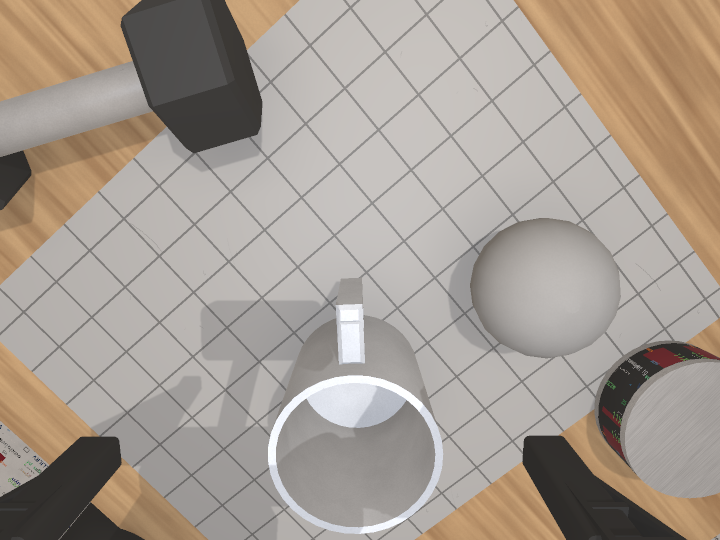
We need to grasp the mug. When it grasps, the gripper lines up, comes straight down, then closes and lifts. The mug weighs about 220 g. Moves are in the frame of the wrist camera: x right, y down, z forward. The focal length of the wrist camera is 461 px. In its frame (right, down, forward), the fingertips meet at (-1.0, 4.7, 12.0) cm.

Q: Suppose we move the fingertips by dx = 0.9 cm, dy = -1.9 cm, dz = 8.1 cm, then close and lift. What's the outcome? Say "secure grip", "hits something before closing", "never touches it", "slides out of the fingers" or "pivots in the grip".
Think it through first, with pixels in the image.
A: Open fingertips: (237, 333) and (476, 333)
Their height above the table: 8.4 cm
Way in: clear.
Between the pads: nothing. They close 0.5 cm short of it.
Answer: never touches it

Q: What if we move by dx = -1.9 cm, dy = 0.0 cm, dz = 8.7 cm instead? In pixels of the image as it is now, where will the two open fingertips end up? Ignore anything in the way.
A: (180, 374) and (412, 374)
